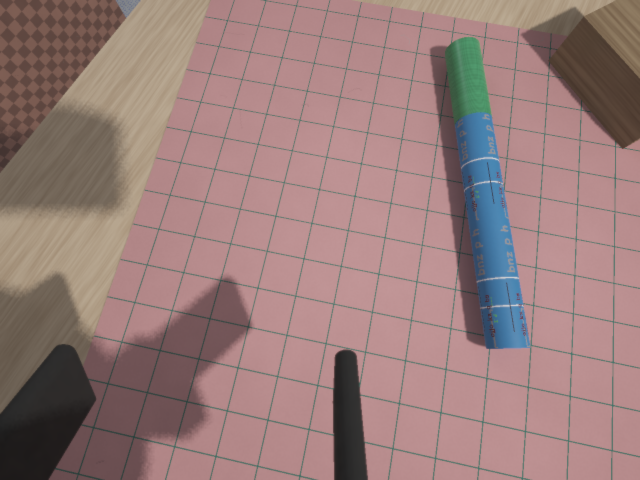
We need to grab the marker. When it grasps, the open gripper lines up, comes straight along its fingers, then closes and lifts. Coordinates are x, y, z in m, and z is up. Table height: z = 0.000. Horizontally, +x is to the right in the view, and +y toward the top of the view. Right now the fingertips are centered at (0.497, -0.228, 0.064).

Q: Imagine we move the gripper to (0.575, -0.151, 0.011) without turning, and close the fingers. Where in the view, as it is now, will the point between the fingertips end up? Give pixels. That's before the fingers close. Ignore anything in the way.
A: (438, 179)

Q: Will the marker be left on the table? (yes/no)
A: no
